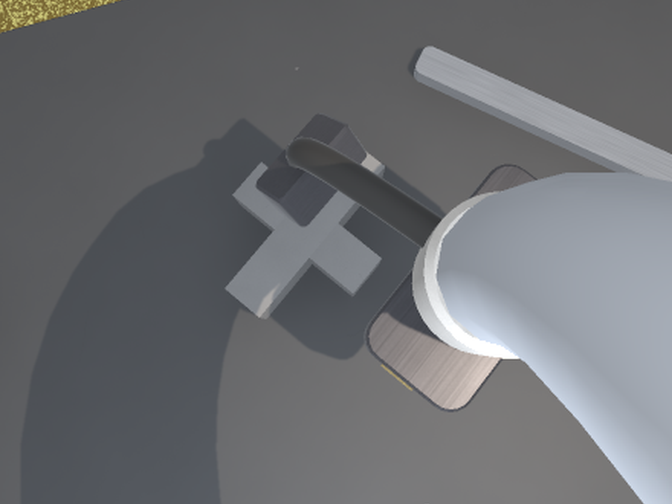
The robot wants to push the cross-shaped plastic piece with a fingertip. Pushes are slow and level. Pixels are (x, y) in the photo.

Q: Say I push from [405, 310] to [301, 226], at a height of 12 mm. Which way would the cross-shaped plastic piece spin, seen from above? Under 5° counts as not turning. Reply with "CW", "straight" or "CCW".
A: straight
